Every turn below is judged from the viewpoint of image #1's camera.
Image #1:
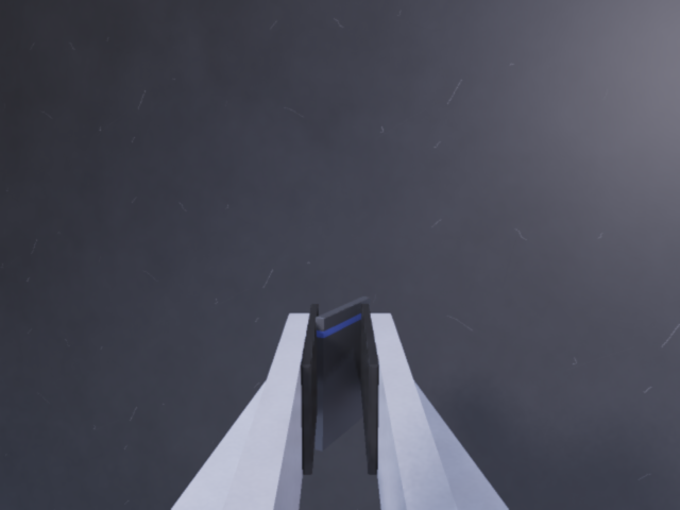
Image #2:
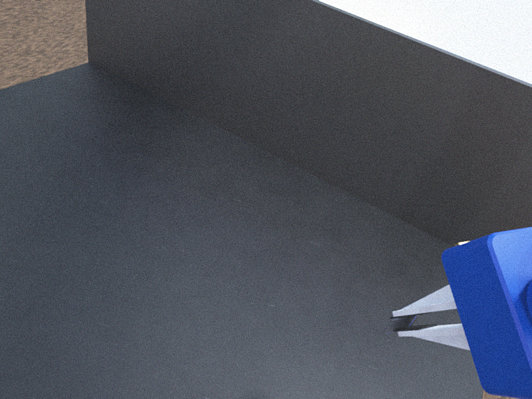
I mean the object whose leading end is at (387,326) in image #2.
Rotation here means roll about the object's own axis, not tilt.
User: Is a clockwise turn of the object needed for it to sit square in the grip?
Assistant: No
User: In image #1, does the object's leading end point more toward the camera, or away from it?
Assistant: Away
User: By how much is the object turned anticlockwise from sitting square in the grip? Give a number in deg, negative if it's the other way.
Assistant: -28
